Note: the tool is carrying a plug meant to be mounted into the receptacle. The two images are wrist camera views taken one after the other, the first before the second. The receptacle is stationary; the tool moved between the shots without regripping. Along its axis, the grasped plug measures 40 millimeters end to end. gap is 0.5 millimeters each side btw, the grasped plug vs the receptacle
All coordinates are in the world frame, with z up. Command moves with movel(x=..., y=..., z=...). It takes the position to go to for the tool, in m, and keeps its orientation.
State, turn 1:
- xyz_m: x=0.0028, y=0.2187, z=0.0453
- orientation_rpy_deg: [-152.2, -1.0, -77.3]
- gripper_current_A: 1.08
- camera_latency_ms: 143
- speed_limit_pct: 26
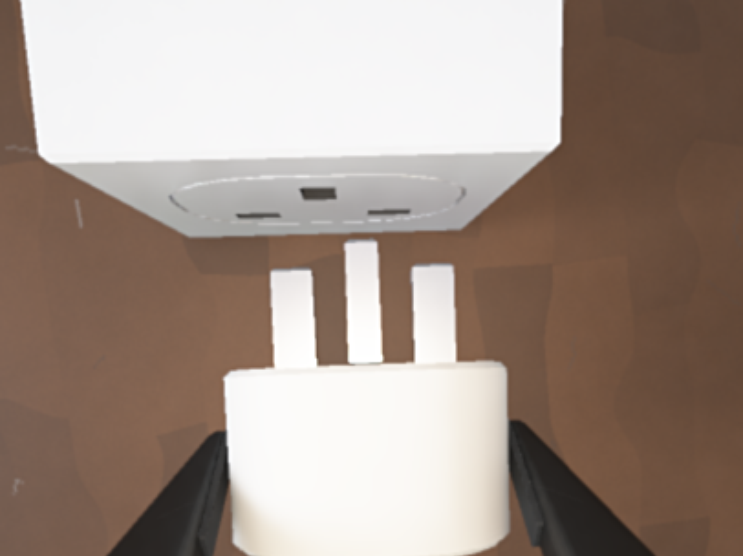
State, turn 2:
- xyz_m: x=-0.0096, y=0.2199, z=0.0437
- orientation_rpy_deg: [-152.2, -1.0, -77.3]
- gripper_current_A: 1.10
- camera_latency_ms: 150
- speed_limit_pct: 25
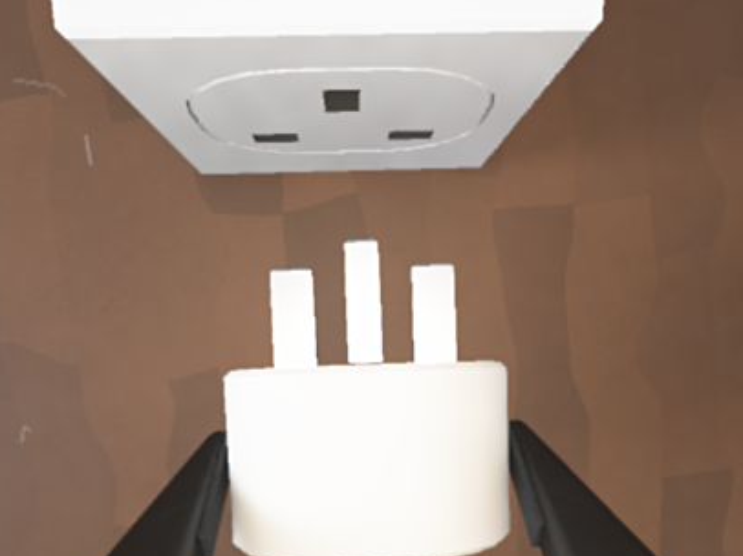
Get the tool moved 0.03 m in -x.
movel(x=-0.0396, y=0.2199, z=0.0437)
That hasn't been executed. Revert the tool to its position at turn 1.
movel(x=0.0028, y=0.2187, z=0.0453)
